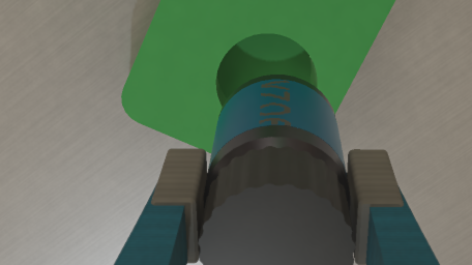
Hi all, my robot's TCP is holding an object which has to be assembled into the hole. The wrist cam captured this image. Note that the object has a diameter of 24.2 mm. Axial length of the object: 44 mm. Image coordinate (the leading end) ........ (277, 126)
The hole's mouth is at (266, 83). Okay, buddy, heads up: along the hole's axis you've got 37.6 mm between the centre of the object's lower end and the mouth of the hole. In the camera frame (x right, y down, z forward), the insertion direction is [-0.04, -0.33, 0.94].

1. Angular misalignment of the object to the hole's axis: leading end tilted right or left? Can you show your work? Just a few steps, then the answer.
Leading end at (277, 126)
30 mm back along its center line: (276, 201)
If it were straight, that would be at (289, 186)
The difference has a component of 16.2 px left
At about 6.08 px/mm, that's 16.2 / 6.08 = 2.7 mm
Its back end leans asin(2.7 / 30) = 5° that way, so its leading end points right
Answer: Right
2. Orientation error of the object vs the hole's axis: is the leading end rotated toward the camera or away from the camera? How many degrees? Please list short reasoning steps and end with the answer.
If it were straight, the object would be seen about 19° from end-on
It's seen about 24° from end-on
Its back end leans 24 - 19 = 5° away from the camera, so its leading end points toward the camera
Answer: Toward, 5°
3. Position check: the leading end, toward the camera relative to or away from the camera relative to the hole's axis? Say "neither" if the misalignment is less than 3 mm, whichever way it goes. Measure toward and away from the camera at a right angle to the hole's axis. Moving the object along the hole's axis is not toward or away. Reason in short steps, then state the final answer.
Leading end at (277, 126), hole at (266, 83)
Gap along the axis ≈ 37.6 mm
Pushed straight in, it lands at (266, 78)
Its miss has a component of 4.7 px toward the camera
Scale that way ≈ 3.78 px/mm
Offset = 4.7 / 3.78 = 1.2 mm
Answer: neither
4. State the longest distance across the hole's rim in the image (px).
101 px
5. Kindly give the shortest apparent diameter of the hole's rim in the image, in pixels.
97 px
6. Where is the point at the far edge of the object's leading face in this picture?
(286, 169)
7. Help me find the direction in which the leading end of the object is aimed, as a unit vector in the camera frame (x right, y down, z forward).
[0.03, -0.42, 0.91]
